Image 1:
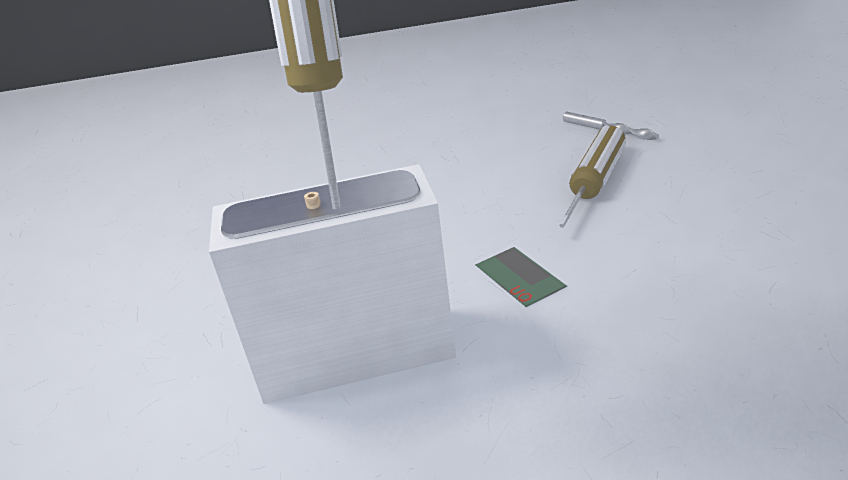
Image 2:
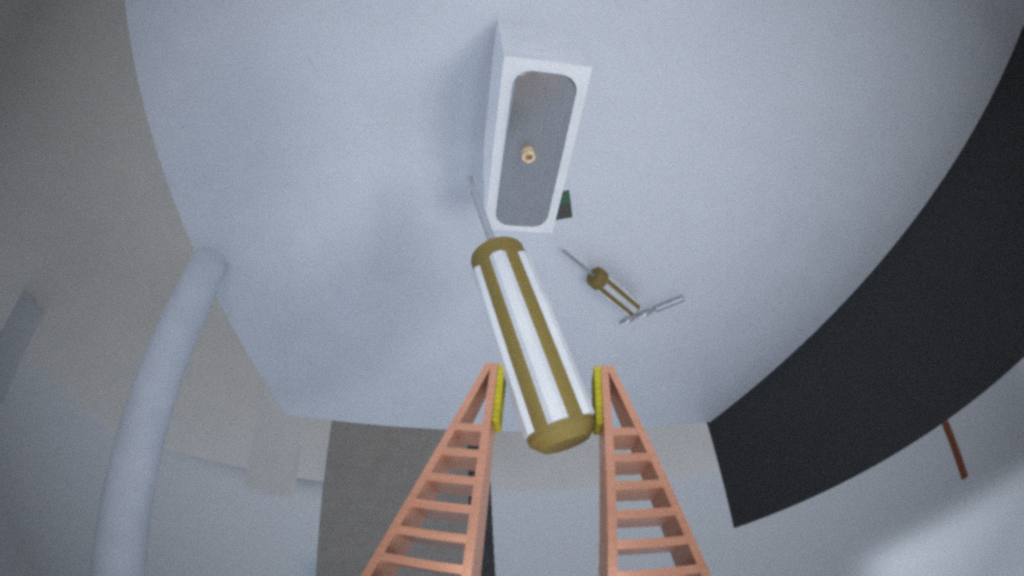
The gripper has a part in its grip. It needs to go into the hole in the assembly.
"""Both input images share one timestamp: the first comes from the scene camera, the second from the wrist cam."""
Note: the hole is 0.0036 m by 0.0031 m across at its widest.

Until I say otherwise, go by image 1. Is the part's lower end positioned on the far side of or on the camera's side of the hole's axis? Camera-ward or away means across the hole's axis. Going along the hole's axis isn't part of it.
Camera's side
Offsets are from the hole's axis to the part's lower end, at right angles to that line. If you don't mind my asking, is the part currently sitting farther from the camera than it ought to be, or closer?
closer
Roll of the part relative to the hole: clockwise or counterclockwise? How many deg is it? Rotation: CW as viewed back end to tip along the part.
Hard to tell from this view: somewhere between 14° clockwise and 19° counterclockwise. I'd look again from closer, or from another side.
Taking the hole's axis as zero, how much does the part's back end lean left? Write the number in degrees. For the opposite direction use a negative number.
-3
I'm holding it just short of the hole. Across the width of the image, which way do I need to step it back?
To the left.
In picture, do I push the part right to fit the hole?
No
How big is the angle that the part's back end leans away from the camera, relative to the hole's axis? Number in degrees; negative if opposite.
+13
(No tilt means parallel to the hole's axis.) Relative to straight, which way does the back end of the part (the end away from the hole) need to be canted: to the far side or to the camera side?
Camera side
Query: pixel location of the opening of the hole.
(311, 195)
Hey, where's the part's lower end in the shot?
(336, 208)
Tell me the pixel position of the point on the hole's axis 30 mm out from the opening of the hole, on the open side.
(295, 130)
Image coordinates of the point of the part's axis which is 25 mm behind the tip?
(326, 144)
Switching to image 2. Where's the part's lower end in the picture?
(469, 178)
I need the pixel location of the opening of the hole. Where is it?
(528, 157)
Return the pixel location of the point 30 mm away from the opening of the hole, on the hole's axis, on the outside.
(536, 195)
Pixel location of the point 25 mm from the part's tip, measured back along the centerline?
(482, 214)
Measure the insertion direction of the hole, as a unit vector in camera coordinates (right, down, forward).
[-0.06, -0.75, 0.66]
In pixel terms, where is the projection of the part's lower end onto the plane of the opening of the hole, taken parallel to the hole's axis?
(469, 170)
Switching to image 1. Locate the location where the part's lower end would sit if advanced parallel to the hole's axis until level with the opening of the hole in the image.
(339, 222)
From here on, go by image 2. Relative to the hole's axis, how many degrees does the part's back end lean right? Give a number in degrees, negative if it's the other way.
+13
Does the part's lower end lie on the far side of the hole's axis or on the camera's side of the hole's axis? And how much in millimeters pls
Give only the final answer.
4.8 mm to the far side
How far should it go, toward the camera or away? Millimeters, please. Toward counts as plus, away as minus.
+4.8 mm
